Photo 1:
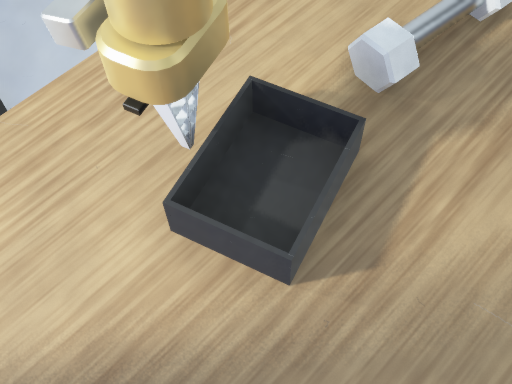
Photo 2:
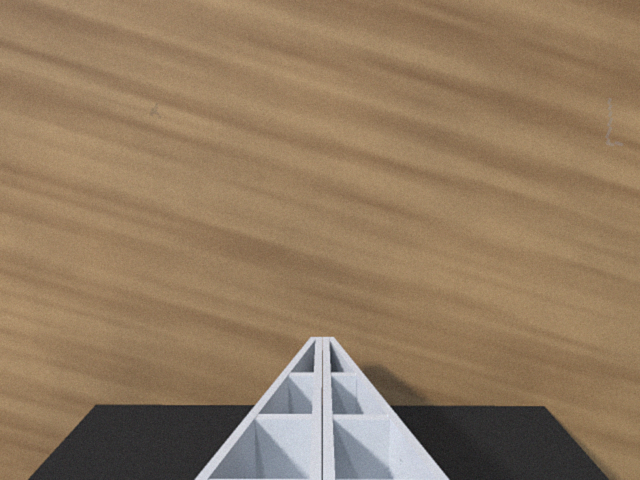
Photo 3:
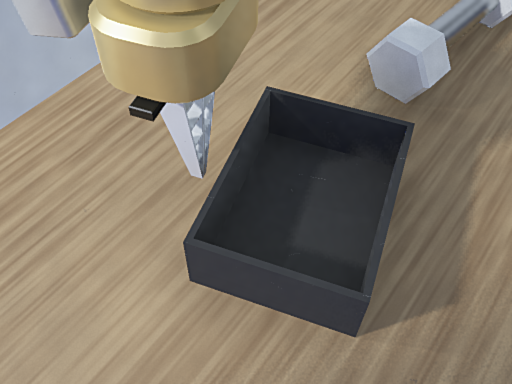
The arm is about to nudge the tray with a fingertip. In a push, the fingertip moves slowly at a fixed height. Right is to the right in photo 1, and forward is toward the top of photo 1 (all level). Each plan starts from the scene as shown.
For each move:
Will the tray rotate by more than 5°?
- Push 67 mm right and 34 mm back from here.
No.
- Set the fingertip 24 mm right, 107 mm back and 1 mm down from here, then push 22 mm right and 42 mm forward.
No.
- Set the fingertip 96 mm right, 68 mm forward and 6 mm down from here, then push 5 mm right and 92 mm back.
Yes.
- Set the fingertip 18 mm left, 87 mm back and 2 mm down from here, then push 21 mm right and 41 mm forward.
Yes.
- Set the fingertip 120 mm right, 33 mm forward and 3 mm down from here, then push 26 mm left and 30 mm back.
No.
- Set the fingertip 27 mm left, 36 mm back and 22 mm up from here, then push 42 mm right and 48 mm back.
Yes.
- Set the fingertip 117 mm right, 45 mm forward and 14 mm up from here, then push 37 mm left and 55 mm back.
No.
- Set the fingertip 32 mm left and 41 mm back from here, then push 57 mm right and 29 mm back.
Yes.
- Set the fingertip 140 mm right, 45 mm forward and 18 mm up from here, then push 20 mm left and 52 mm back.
Yes.
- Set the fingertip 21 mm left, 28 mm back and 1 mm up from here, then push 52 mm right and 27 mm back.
Yes.
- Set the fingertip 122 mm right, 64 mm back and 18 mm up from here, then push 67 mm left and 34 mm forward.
No.
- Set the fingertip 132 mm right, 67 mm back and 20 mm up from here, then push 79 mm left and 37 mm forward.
No.
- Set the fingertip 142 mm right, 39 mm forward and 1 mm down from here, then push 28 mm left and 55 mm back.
Yes.
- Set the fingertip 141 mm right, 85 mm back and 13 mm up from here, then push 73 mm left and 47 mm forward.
No.
